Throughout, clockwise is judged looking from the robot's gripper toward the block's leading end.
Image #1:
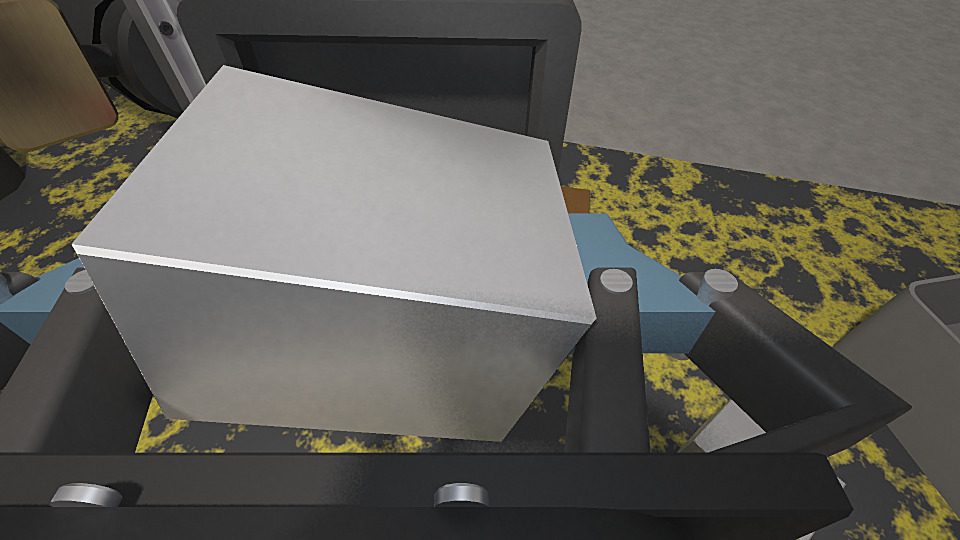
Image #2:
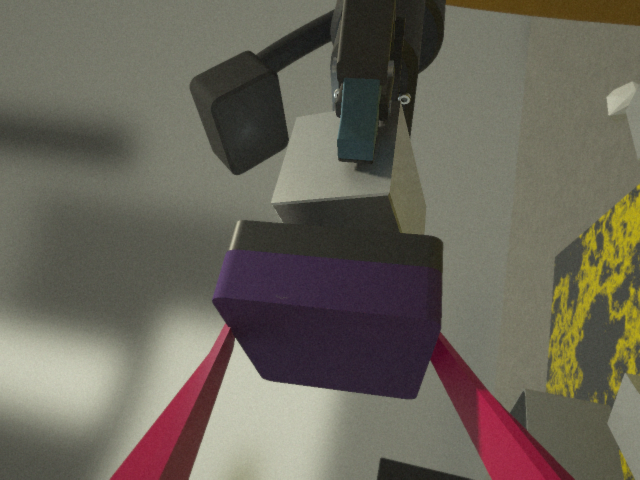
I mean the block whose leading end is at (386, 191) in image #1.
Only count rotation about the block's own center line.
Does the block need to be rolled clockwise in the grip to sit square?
No
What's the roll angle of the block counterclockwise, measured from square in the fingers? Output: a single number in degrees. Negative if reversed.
-15
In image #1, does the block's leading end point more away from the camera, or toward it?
Away
